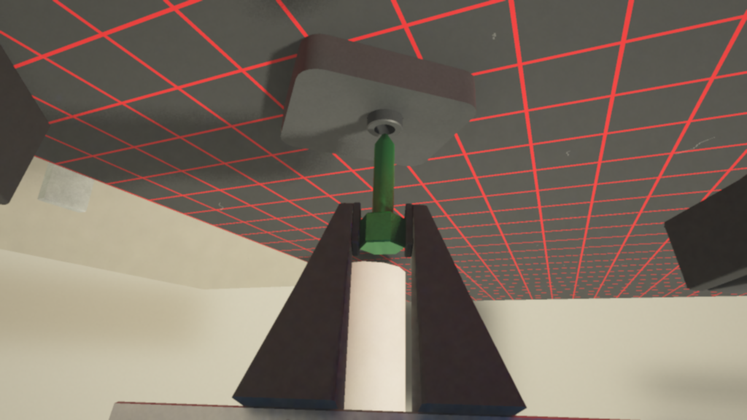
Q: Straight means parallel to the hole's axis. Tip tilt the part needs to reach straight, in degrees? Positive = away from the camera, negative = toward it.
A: -4°
